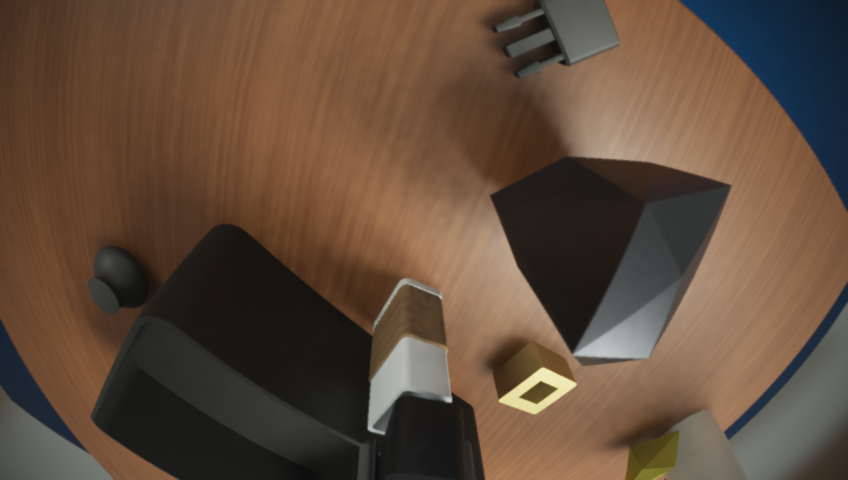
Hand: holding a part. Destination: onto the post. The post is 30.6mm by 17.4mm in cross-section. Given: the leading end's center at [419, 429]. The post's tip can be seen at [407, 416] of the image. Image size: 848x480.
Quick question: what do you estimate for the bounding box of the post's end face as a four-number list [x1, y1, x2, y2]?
[365, 385, 454, 440]

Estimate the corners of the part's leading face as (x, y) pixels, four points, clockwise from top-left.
[397, 392], [466, 403], [436, 457], [379, 448]

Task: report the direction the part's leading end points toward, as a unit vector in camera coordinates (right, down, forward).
[0.04, -0.43, 0.90]

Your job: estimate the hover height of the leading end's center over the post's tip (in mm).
4.6

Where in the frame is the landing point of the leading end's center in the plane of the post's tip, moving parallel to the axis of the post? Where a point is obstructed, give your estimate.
[418, 417]

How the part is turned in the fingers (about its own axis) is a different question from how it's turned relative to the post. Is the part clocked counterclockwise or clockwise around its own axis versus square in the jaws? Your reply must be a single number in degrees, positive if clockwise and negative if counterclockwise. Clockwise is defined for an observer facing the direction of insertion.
+13

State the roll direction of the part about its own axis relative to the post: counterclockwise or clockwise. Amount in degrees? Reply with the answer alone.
15° counterclockwise

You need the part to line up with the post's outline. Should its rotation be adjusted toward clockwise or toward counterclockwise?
It should be adjusted toward clockwise.

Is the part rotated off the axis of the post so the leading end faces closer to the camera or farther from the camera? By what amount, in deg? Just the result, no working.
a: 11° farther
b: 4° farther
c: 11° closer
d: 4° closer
b

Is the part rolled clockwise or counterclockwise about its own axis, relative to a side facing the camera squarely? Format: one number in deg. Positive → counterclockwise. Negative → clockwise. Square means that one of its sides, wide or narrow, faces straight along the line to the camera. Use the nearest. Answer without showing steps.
-11

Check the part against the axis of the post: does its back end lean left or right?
left

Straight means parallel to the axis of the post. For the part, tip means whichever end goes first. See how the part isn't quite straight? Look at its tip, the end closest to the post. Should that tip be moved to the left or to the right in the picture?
Left
